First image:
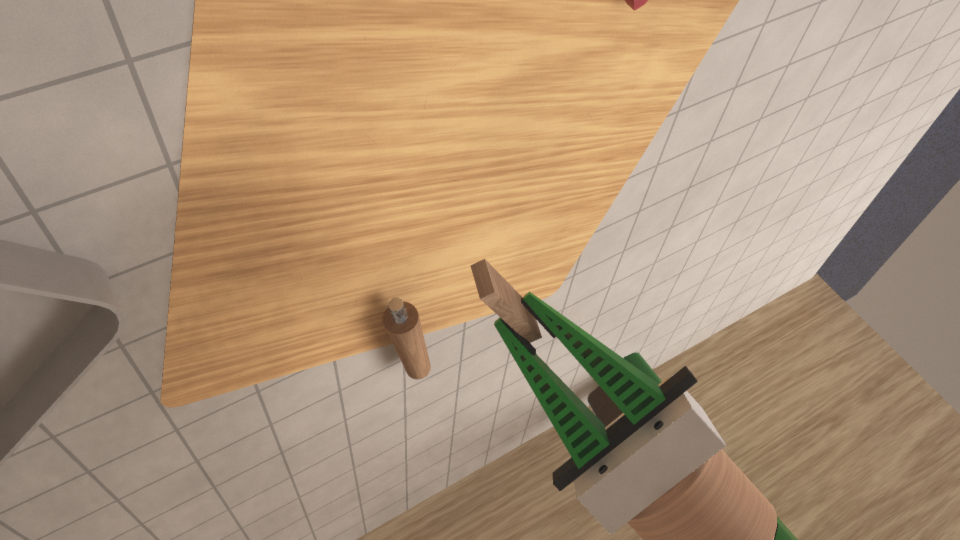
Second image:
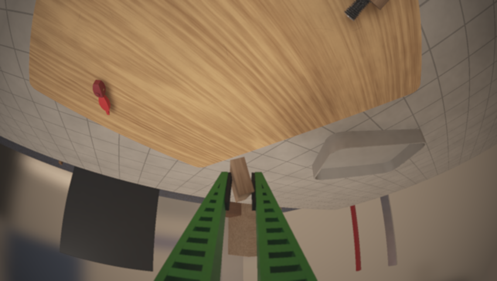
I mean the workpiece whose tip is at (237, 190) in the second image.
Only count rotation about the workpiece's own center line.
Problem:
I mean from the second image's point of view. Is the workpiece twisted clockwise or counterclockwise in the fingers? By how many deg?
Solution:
Counterclockwise, 16°

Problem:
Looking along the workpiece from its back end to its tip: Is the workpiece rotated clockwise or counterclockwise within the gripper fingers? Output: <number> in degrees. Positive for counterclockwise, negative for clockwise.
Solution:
16
